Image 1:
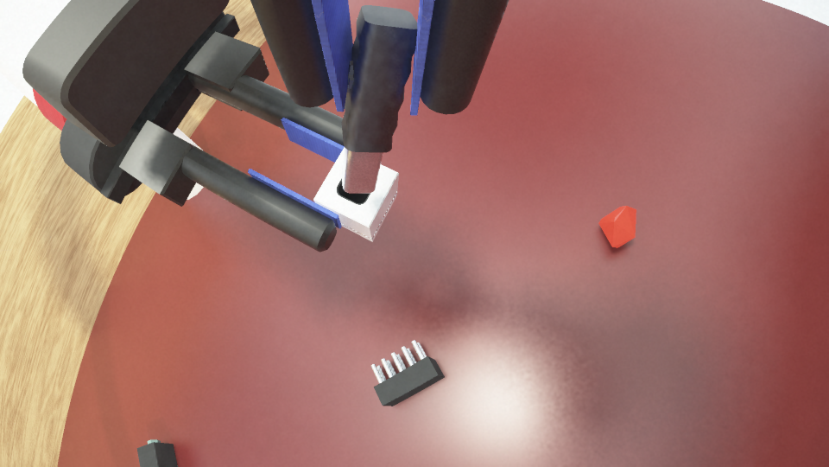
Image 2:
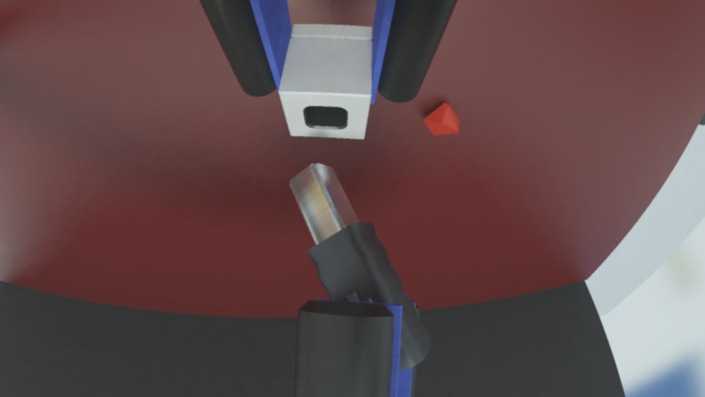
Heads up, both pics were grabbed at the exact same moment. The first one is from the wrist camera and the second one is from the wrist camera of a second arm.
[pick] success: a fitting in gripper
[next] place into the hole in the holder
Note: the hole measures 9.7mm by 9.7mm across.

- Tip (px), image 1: (358, 182)
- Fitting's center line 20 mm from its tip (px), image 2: (346, 252)
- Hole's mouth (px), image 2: (325, 118)
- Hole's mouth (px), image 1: (356, 185)
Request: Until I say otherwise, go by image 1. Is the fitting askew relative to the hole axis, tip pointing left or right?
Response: Left
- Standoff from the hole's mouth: 13.6 mm
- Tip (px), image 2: (310, 175)
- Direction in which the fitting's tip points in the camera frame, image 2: [-0.43, -0.86, 0.29]
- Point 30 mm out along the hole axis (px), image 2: (315, 242)
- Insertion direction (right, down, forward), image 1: [-0.07, 0.21, 0.97]
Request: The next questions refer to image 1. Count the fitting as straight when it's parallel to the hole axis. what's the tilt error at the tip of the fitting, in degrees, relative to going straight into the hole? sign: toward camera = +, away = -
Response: +23°
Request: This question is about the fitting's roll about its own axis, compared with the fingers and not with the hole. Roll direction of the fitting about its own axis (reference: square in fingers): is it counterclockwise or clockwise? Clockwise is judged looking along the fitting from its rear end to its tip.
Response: Counterclockwise
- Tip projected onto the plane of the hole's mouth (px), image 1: (361, 197)
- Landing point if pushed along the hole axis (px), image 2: (316, 125)
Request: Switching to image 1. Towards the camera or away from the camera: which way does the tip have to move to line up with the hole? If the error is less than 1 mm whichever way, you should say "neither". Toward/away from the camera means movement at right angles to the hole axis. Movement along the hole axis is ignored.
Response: Away
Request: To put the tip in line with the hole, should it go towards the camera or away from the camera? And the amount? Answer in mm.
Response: 4.2 mm away
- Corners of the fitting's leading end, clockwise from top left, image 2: (287, 182), (313, 162), (333, 167), (308, 186)
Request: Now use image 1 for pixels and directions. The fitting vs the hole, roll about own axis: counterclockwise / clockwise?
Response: Counterclockwise
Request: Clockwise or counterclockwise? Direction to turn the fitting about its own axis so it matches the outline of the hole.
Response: Clockwise
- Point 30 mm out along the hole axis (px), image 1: (345, 143)
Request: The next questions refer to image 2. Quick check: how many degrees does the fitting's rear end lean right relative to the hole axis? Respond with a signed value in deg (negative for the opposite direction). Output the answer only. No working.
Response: 27
